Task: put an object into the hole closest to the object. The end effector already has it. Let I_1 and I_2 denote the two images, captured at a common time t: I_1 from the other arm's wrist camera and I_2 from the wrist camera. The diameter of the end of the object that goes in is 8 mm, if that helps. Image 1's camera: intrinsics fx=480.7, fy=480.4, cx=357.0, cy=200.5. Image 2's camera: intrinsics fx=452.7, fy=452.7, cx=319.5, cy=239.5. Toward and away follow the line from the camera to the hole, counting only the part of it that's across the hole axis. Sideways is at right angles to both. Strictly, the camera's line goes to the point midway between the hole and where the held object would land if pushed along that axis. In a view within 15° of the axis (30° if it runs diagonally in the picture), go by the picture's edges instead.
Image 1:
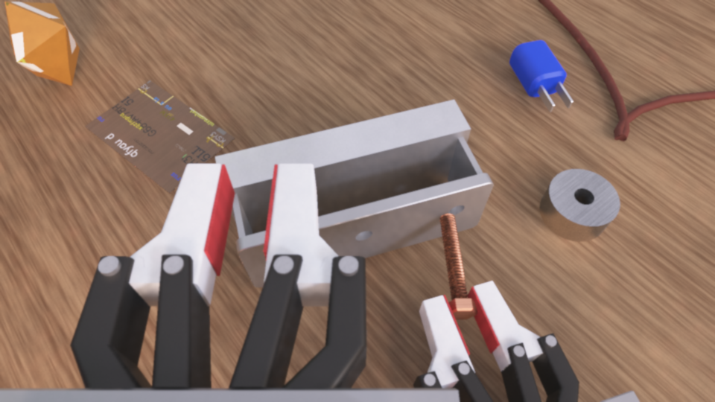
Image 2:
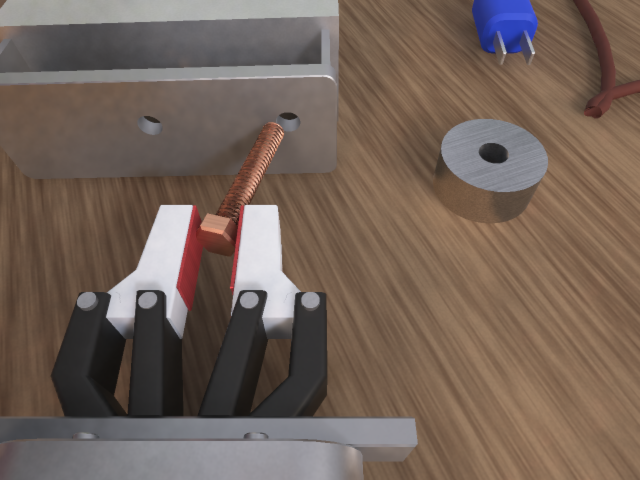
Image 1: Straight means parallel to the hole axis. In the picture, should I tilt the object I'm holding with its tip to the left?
Yes
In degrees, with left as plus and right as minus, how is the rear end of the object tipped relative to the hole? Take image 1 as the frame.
+14°
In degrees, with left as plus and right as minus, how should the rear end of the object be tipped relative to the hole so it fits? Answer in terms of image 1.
-14°
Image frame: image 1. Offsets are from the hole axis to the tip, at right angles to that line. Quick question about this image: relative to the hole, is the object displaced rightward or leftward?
It's displaced leftward.
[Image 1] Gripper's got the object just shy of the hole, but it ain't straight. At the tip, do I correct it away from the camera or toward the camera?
Toward
